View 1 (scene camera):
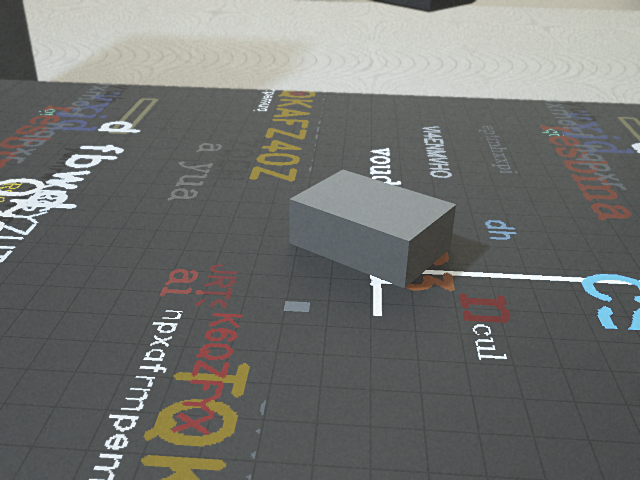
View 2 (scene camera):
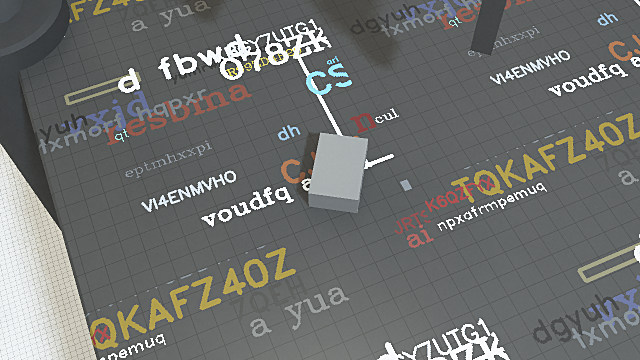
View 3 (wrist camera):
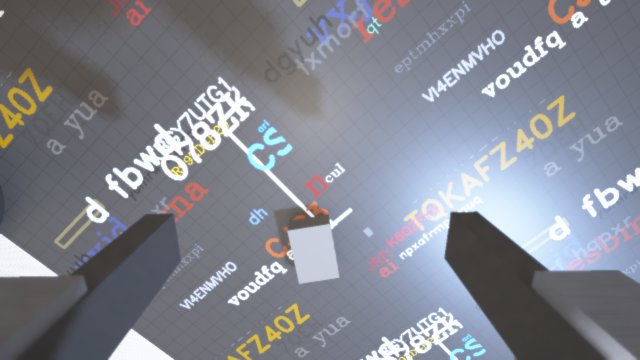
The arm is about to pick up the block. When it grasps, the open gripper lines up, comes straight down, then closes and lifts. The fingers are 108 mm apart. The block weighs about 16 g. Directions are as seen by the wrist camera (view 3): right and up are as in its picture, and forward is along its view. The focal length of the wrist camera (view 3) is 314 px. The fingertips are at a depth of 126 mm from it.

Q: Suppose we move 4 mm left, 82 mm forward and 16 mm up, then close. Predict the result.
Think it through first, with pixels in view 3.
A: Open fingertips: (228, 189) and (391, 188)
Their height above the table: 5 mm
Way in: clear.
Between the pads: nothing. They close 10 mm to the side of it.
Answer: The fingers miss it, and close on air.
